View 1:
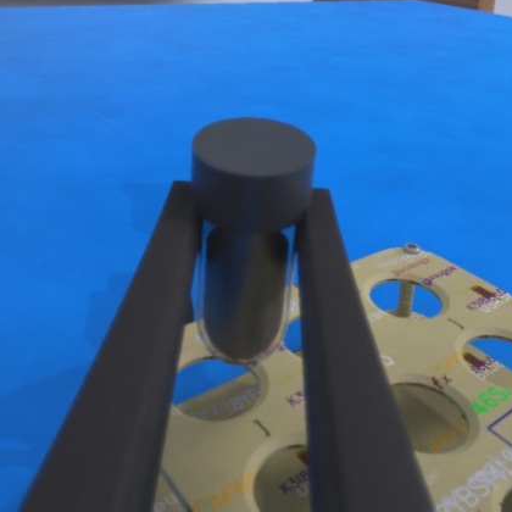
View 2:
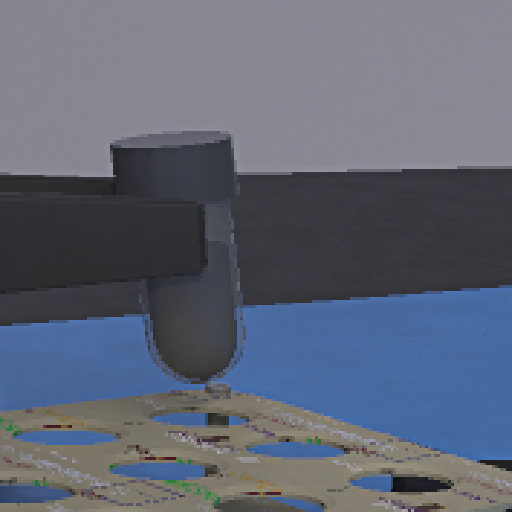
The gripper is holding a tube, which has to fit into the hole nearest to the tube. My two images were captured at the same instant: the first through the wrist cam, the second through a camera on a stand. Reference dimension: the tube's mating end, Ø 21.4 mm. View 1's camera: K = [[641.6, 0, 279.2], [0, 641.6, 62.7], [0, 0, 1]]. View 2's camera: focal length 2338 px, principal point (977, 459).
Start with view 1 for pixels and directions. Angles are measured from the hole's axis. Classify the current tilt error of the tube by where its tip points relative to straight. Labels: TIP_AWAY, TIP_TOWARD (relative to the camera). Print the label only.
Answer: TIP_AWAY
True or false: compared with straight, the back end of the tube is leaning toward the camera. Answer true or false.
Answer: true
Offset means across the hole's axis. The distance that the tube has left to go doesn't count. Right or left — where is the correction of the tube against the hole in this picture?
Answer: Left
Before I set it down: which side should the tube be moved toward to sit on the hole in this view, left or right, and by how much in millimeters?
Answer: Left, 6 millimeters
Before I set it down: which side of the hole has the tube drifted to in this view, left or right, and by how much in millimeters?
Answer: Right, 6 millimeters
